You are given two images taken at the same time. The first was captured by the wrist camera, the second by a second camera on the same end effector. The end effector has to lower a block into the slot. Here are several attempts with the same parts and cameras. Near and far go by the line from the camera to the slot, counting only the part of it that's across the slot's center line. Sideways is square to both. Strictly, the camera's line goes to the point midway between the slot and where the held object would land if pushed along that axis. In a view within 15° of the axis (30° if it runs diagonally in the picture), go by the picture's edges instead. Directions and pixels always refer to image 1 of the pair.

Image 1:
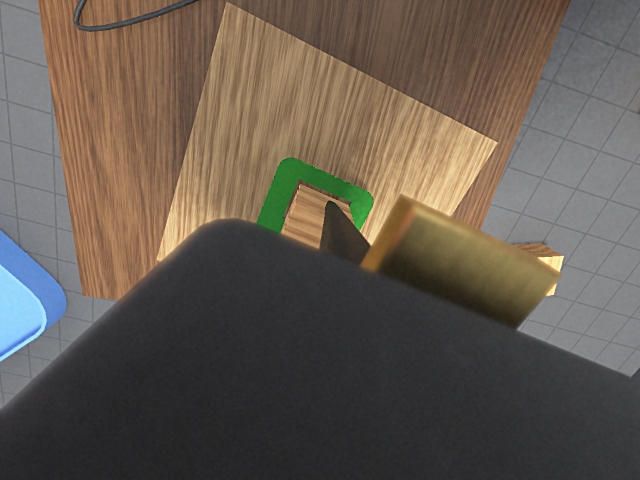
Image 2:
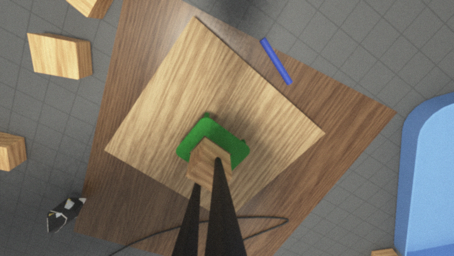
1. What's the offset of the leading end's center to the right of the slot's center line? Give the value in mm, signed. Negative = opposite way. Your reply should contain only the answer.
0.1

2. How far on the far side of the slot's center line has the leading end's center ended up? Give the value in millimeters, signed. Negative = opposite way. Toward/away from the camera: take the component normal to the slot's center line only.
0.8

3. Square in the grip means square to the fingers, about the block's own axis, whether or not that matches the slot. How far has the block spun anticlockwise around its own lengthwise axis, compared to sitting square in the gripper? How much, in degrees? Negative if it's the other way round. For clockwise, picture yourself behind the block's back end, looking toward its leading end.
0

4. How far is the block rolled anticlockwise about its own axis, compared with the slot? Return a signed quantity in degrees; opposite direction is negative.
0

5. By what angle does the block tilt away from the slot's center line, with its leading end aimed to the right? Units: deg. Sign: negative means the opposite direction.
0

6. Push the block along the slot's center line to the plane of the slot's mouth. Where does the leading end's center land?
x=316, y=211

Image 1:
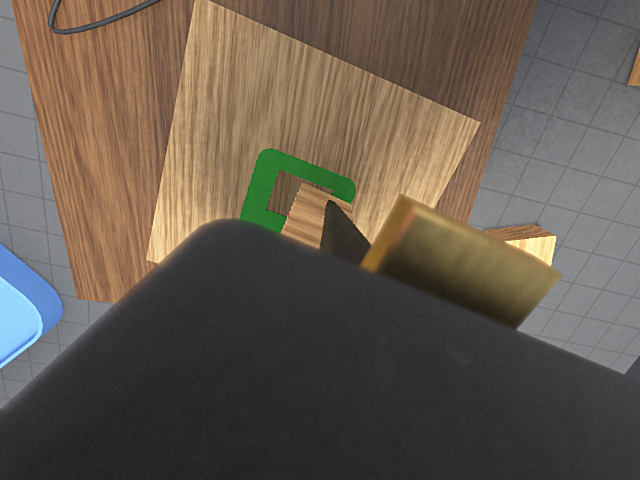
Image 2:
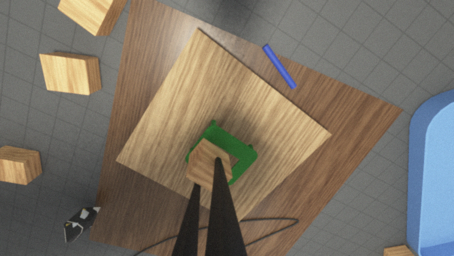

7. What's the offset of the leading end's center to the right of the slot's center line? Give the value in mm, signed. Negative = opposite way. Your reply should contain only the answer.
11.9

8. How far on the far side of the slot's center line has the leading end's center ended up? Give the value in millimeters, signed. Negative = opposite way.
3.8

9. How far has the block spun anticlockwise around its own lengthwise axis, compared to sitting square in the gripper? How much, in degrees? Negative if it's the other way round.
0

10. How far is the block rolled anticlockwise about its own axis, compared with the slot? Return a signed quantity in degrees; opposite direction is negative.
-3

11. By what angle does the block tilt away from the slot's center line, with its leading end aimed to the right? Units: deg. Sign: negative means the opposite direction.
2

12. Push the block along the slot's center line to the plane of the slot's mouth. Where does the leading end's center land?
x=318, y=209

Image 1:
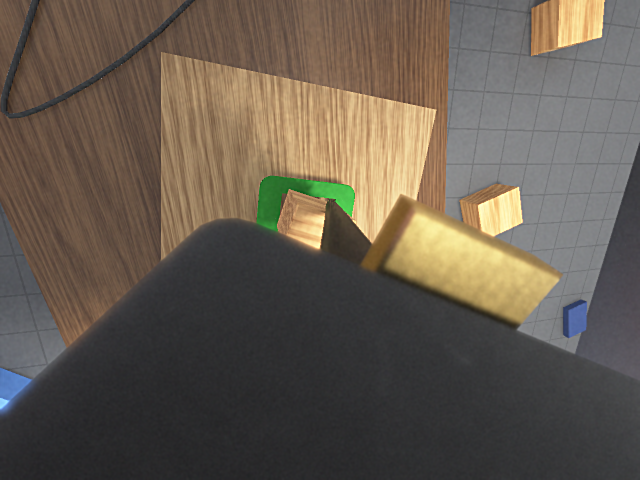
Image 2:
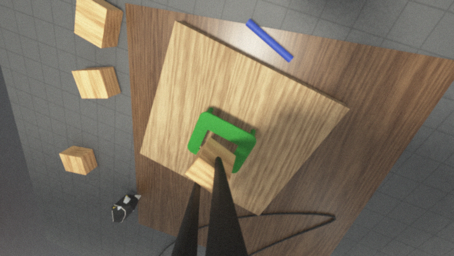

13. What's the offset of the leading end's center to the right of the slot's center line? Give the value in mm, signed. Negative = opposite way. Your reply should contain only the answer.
-1.2

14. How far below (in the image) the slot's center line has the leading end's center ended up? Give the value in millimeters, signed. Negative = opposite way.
-2.6

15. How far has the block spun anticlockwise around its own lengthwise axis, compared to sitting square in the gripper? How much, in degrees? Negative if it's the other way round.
3

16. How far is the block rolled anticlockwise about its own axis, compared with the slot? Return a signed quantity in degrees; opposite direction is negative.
-12

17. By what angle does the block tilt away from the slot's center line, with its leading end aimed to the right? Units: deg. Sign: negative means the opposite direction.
2

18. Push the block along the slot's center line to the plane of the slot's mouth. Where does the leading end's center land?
x=304, y=212

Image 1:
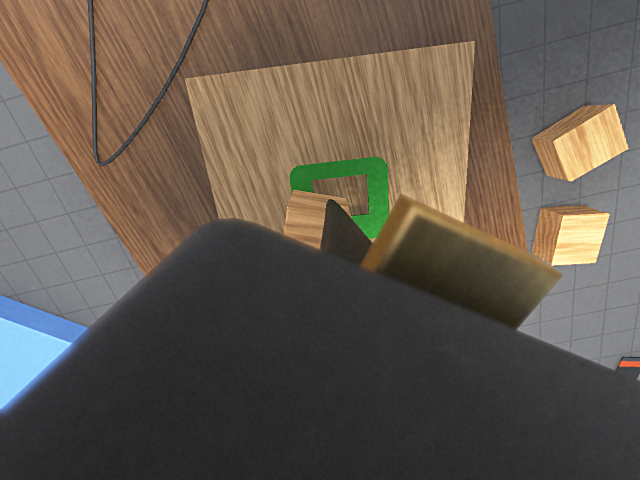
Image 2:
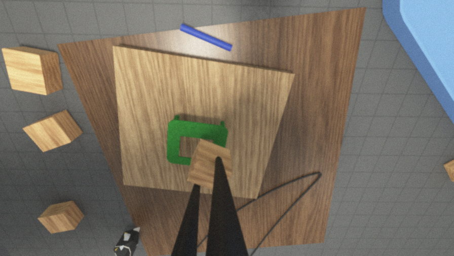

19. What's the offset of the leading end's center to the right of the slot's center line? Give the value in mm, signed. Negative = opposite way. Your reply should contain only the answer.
-14.9

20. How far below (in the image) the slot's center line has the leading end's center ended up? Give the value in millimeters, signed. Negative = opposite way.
6.0

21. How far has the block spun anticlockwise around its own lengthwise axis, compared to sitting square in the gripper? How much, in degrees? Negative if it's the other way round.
15

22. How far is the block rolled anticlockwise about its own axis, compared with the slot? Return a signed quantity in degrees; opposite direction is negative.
-16

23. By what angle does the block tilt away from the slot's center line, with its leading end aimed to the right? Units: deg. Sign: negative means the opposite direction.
0

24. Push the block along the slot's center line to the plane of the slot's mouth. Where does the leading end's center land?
x=316, y=207

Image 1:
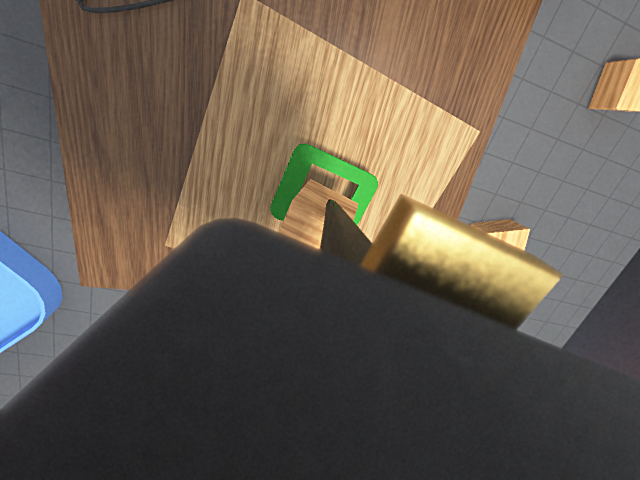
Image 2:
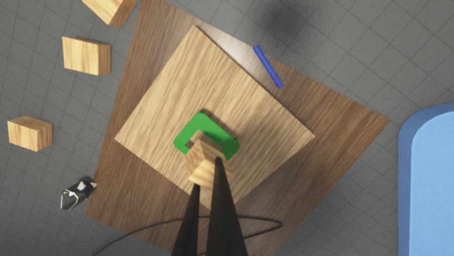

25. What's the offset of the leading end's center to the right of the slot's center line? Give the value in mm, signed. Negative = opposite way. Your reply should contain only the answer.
-4.4

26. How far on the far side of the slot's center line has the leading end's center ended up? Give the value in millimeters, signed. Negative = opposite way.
1.1

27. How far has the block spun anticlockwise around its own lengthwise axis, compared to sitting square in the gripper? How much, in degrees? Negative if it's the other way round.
-1

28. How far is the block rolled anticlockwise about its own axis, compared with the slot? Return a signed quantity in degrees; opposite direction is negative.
1

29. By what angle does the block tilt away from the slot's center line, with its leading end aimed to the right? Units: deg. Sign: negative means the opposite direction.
19

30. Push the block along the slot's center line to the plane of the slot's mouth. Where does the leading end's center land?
x=322, y=197

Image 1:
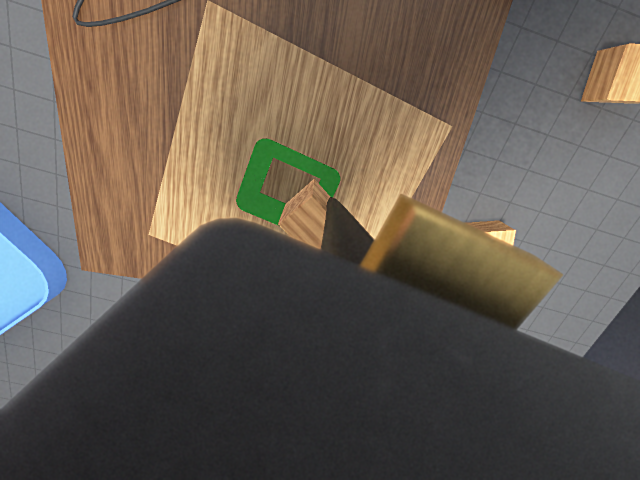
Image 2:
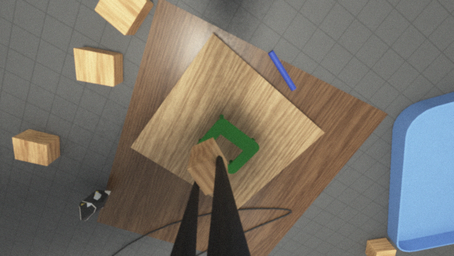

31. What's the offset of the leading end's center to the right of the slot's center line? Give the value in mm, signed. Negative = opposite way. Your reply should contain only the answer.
18.3

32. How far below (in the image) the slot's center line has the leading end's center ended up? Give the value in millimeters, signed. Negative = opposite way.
8.4

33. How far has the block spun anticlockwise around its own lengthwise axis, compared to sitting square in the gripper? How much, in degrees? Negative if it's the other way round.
-24

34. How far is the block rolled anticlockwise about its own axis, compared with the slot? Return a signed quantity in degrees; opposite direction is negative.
-24

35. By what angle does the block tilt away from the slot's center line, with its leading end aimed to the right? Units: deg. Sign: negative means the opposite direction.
0

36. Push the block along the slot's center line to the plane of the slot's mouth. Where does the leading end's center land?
x=317, y=198
